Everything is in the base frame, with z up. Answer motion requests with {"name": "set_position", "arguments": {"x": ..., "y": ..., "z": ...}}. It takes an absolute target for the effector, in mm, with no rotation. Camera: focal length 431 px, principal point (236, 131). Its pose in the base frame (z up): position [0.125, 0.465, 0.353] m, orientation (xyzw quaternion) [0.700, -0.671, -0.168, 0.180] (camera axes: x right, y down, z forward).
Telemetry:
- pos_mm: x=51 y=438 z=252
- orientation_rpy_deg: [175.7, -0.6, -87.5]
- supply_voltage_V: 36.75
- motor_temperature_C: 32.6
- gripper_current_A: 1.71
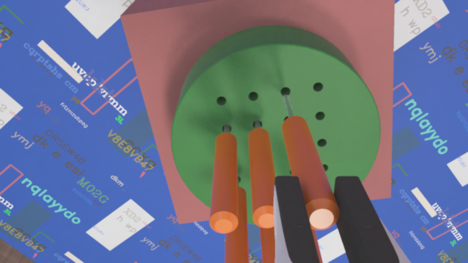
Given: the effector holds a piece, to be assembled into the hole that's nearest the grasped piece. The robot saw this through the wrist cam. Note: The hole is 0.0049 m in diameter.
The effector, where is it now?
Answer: x=51 y=438 z=252
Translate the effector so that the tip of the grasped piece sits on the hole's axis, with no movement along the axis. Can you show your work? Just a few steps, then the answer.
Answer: Now at x=51 y=438 z=252
Move by x=0 y=-1 z=0
x: 51 + 0 = 51
y: 438 - 1 = 437
z: 252 + 0 = 252
So: {"name": "set_position", "arguments": {"x": 51, "y": 437, "z": 252}}
